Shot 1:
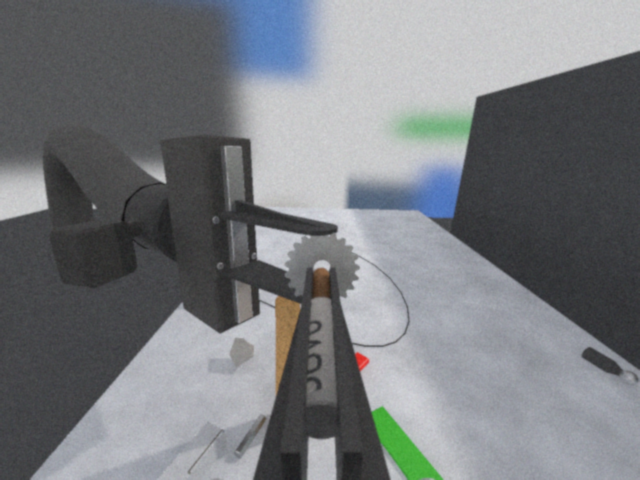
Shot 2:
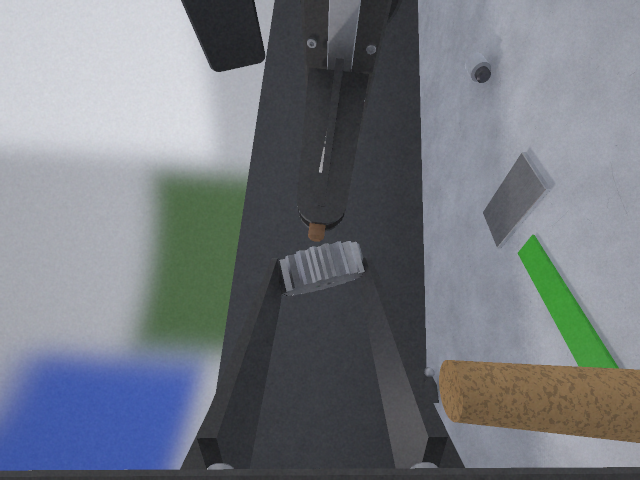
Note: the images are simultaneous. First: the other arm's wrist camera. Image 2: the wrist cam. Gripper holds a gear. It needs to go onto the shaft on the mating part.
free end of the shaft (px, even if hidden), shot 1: (321, 272)
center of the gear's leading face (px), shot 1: (322, 268)
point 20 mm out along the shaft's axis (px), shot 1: (321, 255)
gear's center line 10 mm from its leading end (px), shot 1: (322, 266)
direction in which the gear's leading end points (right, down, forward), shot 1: [0.01, 0.03, -1.00]
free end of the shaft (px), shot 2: (315, 240)
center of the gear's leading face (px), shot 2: (317, 256)
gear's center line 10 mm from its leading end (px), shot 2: (322, 276)
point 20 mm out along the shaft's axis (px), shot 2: (309, 282)
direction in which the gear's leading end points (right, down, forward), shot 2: [-0.25, -0.93, 0.25]
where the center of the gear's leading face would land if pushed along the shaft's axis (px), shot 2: (319, 241)
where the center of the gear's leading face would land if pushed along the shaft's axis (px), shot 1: (322, 275)
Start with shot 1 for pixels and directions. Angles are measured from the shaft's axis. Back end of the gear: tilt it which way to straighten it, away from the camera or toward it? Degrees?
Toward the camera, 21.4°
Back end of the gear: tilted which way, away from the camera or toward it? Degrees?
Away from the camera, 21.4°
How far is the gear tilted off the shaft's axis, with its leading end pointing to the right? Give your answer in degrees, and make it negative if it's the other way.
0.6
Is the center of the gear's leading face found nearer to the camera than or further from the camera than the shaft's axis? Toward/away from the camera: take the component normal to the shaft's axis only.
further
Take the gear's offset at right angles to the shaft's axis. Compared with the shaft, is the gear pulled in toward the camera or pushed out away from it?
Pushed out
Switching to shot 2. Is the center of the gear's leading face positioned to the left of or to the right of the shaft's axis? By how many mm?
right, 2 mm
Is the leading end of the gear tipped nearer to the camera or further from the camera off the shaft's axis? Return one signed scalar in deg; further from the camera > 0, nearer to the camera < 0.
1.4
